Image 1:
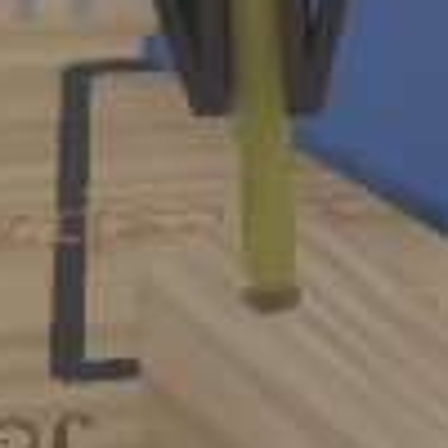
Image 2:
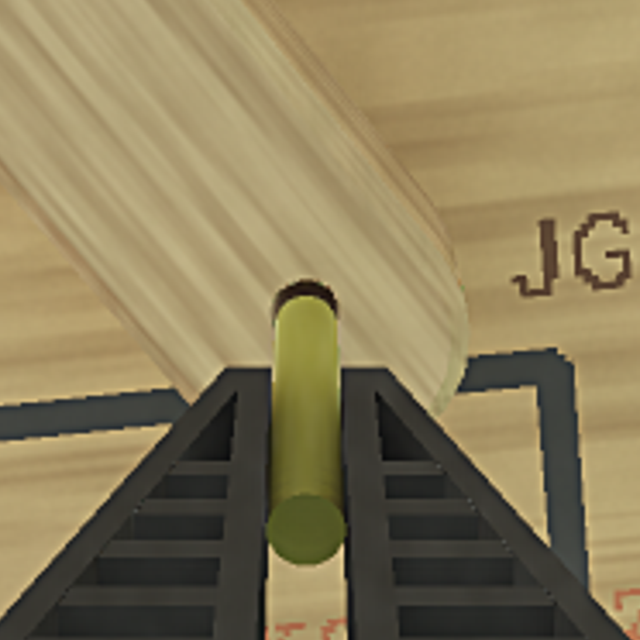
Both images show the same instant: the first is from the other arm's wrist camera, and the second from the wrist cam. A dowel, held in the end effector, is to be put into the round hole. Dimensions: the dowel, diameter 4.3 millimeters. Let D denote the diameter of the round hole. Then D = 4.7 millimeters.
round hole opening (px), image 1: [272, 295]
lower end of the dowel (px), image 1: [271, 286]
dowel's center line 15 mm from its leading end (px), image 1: [262, 134]
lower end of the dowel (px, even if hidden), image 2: [306, 317]
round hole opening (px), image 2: [306, 312]
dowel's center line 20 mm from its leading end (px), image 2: [306, 422]
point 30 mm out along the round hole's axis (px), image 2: [306, 481]
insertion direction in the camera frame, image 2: [0.00, -0.34, 0.94]
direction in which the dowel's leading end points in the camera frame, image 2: [0.00, -0.34, 0.94]
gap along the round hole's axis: 0.9 mm
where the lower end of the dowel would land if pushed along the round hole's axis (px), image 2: [306, 312]
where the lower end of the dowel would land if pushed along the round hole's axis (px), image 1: [272, 295]
